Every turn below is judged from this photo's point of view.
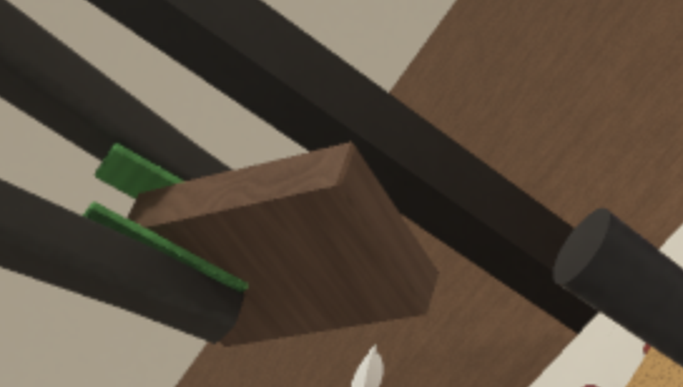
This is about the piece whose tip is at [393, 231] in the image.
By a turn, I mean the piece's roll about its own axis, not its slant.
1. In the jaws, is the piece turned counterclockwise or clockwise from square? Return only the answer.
clockwise

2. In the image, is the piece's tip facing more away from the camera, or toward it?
toward
